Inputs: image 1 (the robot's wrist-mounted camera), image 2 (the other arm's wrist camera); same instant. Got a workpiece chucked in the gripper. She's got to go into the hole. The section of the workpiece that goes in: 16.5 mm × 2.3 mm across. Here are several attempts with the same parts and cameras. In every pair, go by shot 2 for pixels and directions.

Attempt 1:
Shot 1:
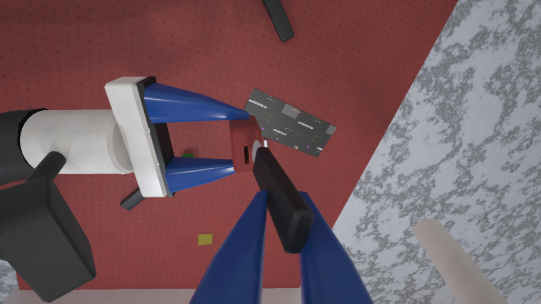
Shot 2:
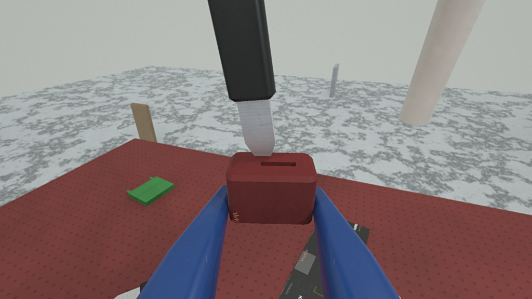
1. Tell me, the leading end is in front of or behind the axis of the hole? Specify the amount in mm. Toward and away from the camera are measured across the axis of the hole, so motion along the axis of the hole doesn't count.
behind, 6.5 mm

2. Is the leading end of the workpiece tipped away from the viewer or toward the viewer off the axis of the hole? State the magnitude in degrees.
toward, 3°

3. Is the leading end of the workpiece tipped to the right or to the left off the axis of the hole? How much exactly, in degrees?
right, 9°

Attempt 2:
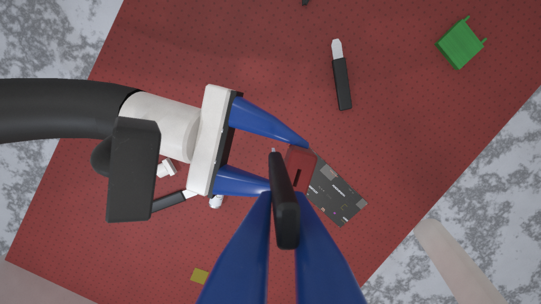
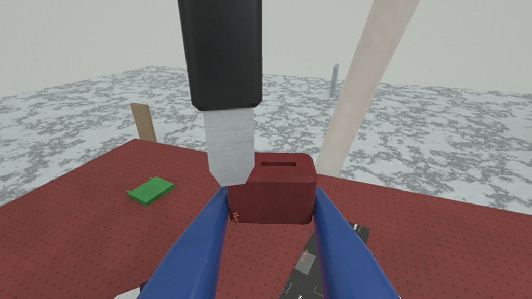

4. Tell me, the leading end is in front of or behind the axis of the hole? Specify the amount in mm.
in front, 27.7 mm

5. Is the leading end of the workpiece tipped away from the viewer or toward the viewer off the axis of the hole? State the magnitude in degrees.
toward, 3°

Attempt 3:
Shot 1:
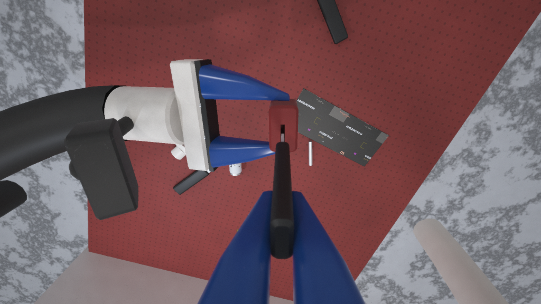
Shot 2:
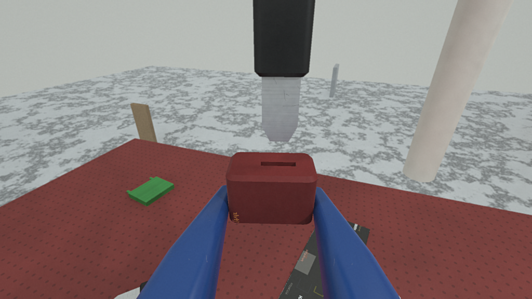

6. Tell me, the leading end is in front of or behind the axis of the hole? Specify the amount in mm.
0.0 mm

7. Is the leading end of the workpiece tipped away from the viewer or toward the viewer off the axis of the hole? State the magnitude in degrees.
0°

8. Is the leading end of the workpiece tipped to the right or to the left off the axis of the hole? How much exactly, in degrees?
0°

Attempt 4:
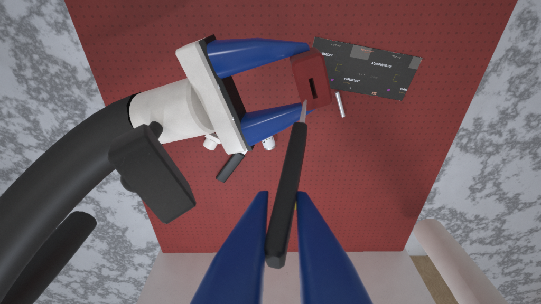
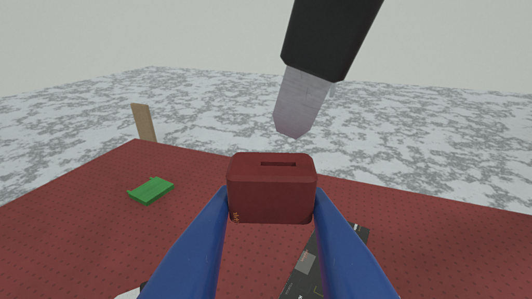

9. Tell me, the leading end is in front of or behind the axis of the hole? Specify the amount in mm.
in front, 9.4 mm

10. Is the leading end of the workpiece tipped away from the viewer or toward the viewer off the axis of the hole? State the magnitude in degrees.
away, 17°

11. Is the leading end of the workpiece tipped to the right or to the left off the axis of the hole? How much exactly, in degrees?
left, 13°
